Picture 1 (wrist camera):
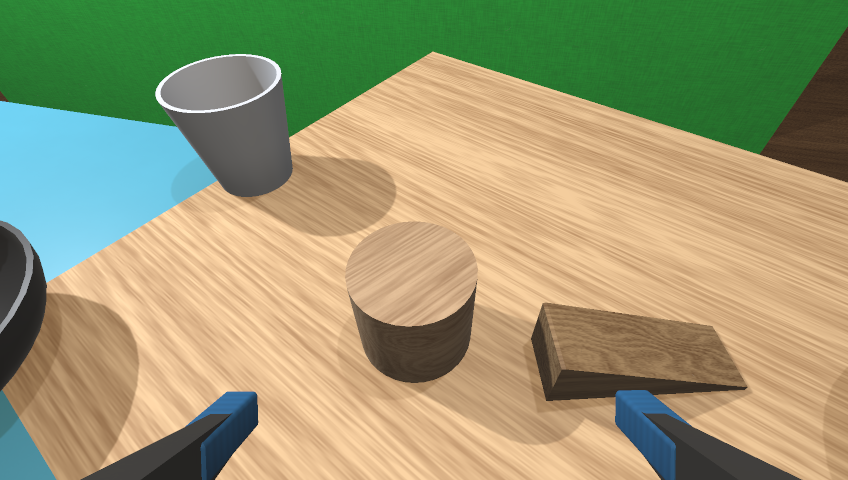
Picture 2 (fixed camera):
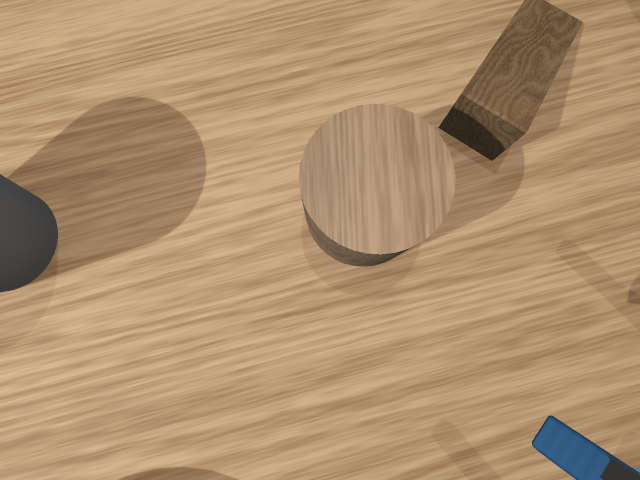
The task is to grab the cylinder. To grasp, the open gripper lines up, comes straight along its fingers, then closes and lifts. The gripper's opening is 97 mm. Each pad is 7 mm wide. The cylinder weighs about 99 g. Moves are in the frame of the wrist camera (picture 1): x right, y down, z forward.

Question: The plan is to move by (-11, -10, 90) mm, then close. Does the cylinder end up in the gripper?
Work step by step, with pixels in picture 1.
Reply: Open fingertips: (307, 313) and (507, 312)
Their height above the table: 35 mm
Way in: clear.
The fingers overlap it by 29 mm from their tips.
Width at the pads: 58 mm
Once gripped, the pads press on it about 15° from head-on.
Weight: about 99 g
Center of mass: (413, 302)
The pads can hold that.
Answer: Yes
